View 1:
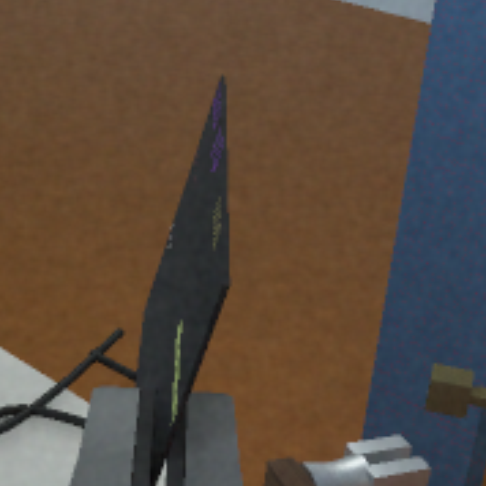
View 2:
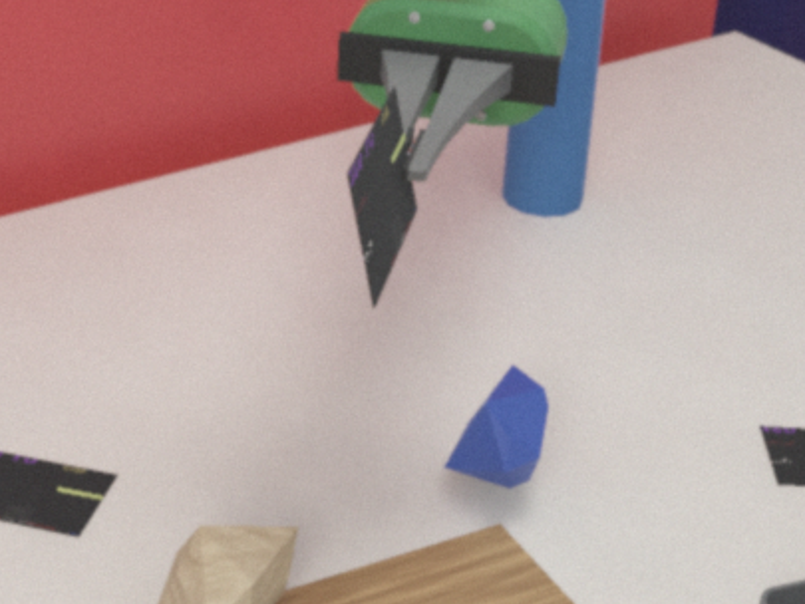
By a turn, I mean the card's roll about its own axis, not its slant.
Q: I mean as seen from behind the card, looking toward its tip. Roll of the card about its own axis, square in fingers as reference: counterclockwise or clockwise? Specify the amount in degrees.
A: 13 degrees clockwise

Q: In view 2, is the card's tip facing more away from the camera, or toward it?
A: toward

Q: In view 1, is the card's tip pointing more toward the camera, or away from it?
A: away

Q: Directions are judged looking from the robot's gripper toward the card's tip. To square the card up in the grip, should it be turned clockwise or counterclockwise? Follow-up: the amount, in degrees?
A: 13 degrees counterclockwise
